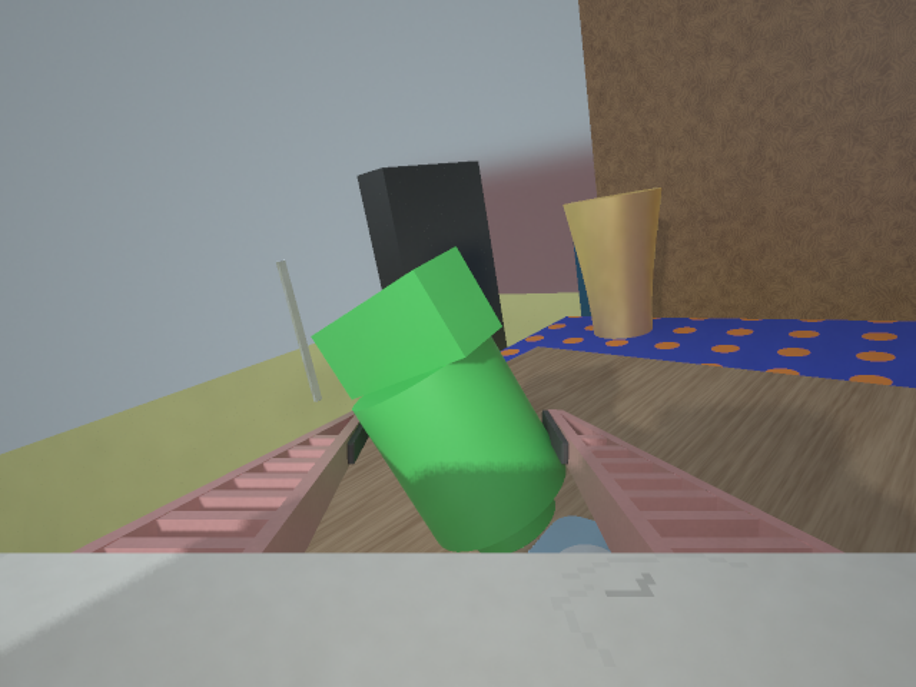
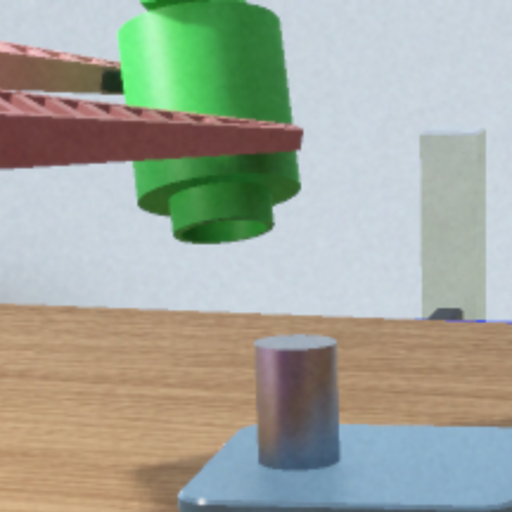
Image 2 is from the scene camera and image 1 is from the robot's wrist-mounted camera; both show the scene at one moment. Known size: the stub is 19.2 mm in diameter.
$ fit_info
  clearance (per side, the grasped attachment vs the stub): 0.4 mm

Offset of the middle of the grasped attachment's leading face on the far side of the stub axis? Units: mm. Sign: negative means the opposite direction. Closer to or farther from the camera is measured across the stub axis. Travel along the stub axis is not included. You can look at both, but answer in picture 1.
-10
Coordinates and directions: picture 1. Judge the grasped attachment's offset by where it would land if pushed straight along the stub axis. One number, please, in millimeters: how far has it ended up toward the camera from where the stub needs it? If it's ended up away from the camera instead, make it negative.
+10 mm
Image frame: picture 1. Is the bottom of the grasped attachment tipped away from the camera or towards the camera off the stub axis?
Towards
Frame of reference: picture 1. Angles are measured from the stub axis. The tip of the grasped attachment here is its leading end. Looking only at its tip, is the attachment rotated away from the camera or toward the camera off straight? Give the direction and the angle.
Toward the camera, 3°
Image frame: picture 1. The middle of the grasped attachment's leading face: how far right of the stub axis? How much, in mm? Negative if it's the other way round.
-17
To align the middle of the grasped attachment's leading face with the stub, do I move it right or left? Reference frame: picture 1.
Right
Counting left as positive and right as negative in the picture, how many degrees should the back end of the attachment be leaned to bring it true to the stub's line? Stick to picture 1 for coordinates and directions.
-21°
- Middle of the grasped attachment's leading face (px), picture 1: (515, 522)
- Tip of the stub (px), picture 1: (585, 567)
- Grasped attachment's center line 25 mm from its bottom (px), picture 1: (466, 443)
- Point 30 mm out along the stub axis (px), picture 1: (574, 475)
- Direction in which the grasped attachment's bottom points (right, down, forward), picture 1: [0.51, 0.85, 0.14]
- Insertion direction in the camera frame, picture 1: [0.17, 0.95, 0.26]
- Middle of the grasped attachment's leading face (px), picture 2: (223, 231)
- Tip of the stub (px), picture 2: (295, 342)
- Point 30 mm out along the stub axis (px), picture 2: (291, 211)
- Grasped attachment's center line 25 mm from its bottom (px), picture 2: (211, 126)
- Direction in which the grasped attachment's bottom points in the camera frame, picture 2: [0.13, 0.99, -0.06]
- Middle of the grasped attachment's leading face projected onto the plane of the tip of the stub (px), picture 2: (228, 334)
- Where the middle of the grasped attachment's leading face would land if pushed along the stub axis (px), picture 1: (527, 598)
